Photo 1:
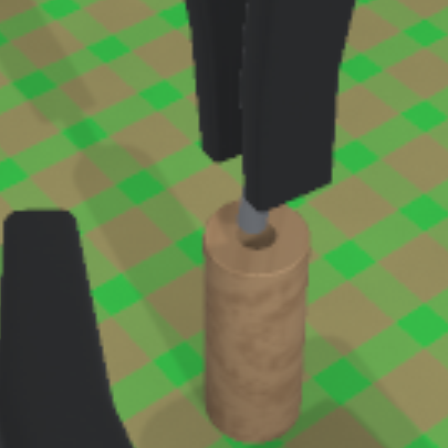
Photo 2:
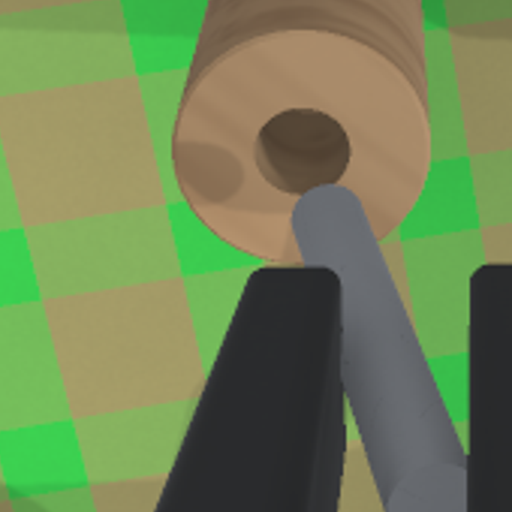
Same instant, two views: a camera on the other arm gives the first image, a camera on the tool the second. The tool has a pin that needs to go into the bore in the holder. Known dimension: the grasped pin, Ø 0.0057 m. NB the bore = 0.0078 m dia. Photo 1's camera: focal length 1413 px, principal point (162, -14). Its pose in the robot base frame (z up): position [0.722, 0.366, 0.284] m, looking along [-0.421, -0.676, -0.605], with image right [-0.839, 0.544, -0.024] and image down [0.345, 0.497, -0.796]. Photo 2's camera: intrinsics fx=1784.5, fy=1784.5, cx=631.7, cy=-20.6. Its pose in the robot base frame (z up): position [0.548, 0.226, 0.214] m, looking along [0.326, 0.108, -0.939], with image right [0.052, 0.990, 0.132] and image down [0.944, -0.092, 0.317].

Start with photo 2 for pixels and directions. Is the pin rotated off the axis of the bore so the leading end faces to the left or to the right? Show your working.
Leading end at (327, 217)
30 mm back along its center line: (402, 419)
If it were straight, that would be at (313, 427)
The difference has a component of 87.9 px to the right
At about 15.92 px/mm, that's 87.9 / 15.92 = 5.5 mm
Its rear end leans asin(5.5 / 30) = 11° that way, so its leading end points to the left
Answer: left
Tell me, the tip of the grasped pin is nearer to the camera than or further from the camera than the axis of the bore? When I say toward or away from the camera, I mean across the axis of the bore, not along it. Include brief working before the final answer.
Photo 2: leading end at (327, 217), bore at (302, 151)
Photo 1: leading end at (251, 221), bore at (256, 234)
Let g be the gap along the axis, d the offset away from photo 2's camera, and s the offset to the right in photo 2
s ≈ 2.4 mm
In photo 2 it looks 4.9 mm out along the axis: 0.41 g + 0.91 d - 0.02 s = 4.9
In photo 1 it looks 2.5 mm out along the axis: 0.68 g - 0.33 d - 0.66 s = 2.5
Solving: g = 7.1 mm, d = 2.2 mm
Answer: further
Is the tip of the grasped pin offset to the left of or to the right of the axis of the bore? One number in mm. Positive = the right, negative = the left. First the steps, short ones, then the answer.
Leading end at (327, 217), bore at (302, 151)
Gap along the axis ≈ 7.1 mm
Pushed straight in, it lands at (329, 179)
Its miss has a component of 29.5 px to the right
Scale that way ≈ 12.33 px/mm
Offset = 29.5 / 12.33 = 2.4 mm
Answer: 2.4
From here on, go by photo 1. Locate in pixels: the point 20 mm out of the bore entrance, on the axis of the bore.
(258, 161)
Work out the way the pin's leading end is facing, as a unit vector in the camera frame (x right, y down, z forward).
[-0.06, 0.69, 0.73]
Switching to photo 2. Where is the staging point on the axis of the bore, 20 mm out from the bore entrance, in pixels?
(290, 266)
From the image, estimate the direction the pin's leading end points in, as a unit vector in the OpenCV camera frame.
[-0.31, -0.31, 0.90]
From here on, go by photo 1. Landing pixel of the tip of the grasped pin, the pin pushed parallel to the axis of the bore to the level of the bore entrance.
(251, 246)
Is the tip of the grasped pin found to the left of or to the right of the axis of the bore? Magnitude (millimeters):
left, 1.0 mm
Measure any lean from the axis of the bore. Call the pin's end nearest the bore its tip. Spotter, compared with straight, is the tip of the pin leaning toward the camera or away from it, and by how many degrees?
Away from the camera, 9°
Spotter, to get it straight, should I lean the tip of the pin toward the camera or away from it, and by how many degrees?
Toward the camera, 9°
